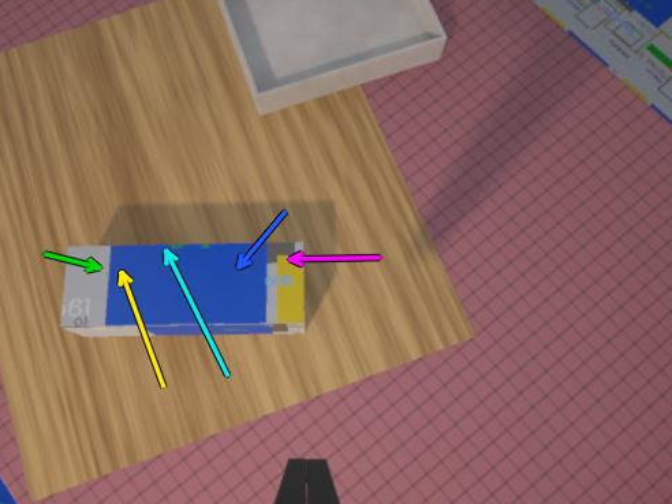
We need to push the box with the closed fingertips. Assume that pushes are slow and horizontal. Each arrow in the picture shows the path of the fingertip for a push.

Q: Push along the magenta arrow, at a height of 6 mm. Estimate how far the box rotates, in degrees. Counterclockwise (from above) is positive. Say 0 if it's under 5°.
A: 0
